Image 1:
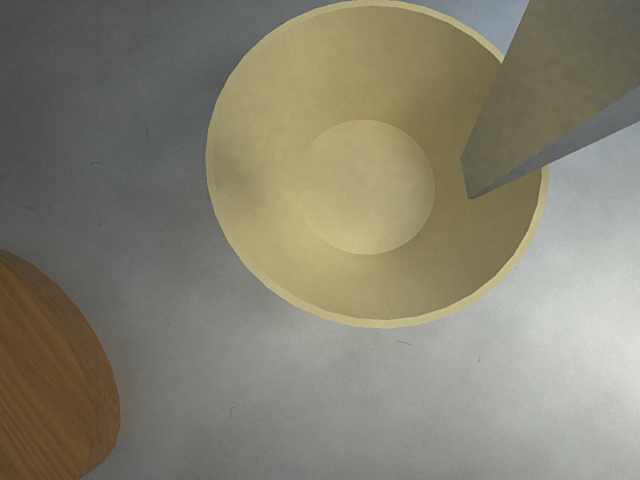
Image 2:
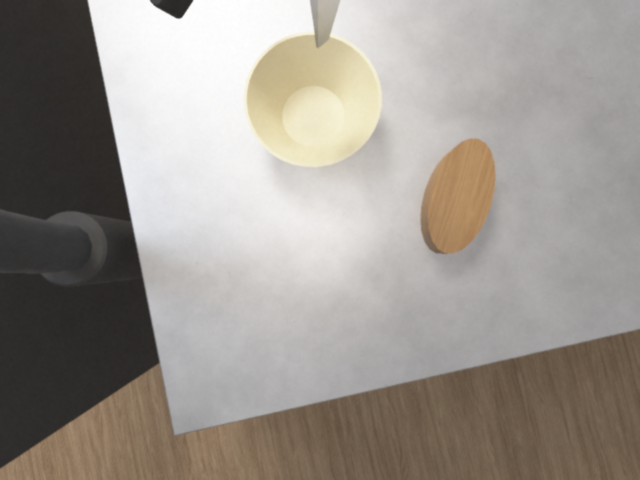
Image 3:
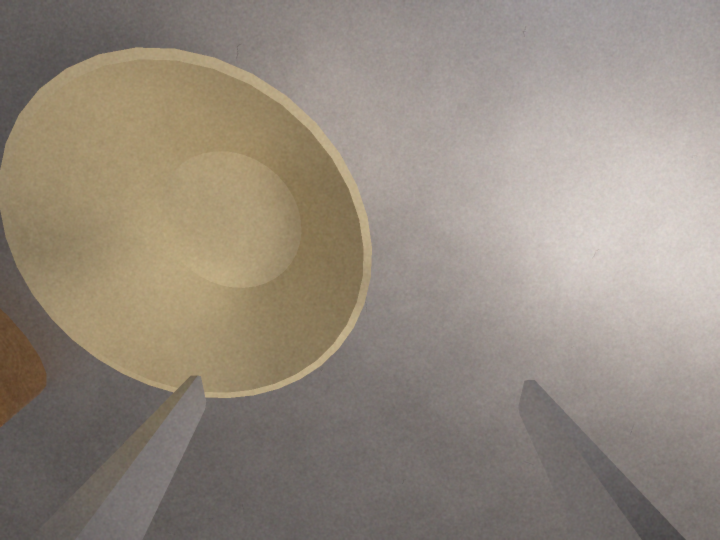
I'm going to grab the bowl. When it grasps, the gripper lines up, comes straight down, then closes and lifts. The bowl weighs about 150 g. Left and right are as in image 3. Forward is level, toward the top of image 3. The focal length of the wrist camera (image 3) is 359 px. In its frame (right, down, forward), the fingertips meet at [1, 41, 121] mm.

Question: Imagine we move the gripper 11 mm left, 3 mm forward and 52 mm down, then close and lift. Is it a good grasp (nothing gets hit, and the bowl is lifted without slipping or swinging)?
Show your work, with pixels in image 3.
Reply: Open fingertips: [224, 305] and [453, 307]
Their height above the table: 48 mm
Way in: clear.
The fingers overlap it by 6 mm from their tips.
Width at the pads: 11 mm
Once gripped, the pads press on it about 20° from head-on.
Weight: about 150 g
Center of mass: [218, 235], 73 mm horizontally from the middle of where it's gripped
That's more twist than the pads can resist.
Answer: No
